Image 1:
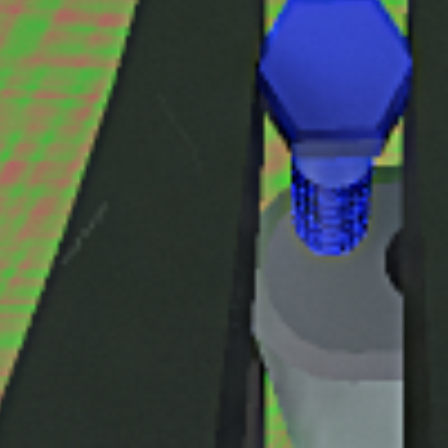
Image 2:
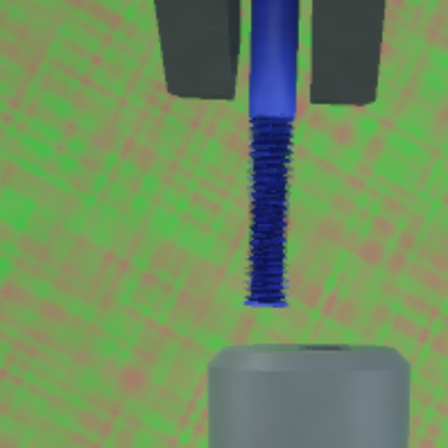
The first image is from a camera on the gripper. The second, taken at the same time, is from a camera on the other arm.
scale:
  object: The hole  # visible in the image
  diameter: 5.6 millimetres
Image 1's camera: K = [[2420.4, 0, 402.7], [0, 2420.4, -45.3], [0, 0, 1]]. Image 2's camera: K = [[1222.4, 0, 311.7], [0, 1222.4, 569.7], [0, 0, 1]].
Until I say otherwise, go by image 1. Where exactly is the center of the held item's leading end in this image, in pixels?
x=330, y=219

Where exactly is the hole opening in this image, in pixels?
x=426, y=260

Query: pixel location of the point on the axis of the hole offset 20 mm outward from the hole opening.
x=429, y=190

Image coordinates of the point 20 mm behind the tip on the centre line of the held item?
x=333, y=142

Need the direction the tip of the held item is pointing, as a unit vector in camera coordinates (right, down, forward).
[-0.03, 0.32, 0.95]

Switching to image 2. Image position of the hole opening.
x=324, y=348

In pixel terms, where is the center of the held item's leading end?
x=266, y=305

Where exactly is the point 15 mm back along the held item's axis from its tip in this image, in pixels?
x=270, y=157

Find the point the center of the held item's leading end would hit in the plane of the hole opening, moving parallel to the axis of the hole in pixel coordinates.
x=266, y=346

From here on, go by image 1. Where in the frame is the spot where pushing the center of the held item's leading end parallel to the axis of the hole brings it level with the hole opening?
x=332, y=233

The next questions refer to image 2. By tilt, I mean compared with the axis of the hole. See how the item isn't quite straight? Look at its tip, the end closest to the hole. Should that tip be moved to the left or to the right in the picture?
Right

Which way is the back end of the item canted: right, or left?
It's canted right.

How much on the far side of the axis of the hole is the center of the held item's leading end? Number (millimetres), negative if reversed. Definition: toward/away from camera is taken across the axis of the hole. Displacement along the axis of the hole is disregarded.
1.9

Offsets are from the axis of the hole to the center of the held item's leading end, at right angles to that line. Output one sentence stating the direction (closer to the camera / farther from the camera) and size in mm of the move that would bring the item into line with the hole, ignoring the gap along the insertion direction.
Move it 1.9 mm closer to the camera.

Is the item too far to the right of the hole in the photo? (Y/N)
N

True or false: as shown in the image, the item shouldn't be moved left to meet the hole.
True
